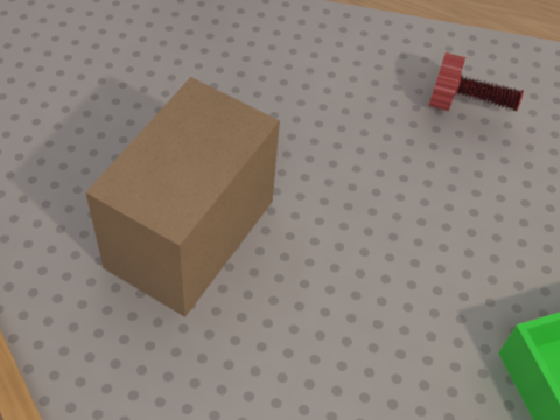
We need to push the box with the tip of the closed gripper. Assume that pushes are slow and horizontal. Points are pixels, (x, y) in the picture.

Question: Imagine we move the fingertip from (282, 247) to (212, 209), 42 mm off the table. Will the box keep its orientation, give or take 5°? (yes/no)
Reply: yes

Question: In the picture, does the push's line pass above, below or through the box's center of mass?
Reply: Through it

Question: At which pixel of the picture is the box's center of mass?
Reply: (188, 197)

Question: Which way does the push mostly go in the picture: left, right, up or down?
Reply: left
